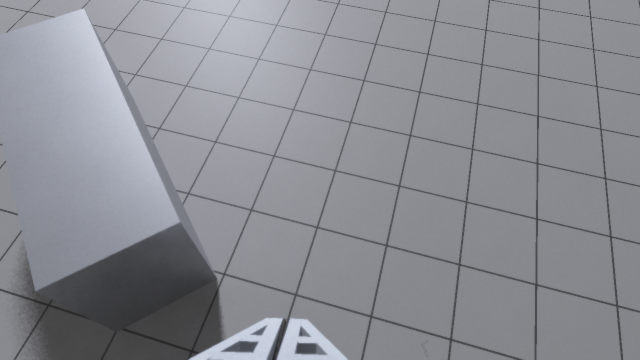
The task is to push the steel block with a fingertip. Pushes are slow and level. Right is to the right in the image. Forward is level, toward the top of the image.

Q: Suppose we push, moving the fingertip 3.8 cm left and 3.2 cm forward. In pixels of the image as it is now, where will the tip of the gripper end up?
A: (171, 234)

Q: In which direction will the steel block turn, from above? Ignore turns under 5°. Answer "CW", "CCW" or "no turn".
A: no turn

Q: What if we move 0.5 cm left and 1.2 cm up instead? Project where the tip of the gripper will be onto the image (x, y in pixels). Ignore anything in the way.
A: (264, 328)

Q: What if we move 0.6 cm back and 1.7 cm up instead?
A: (280, 352)
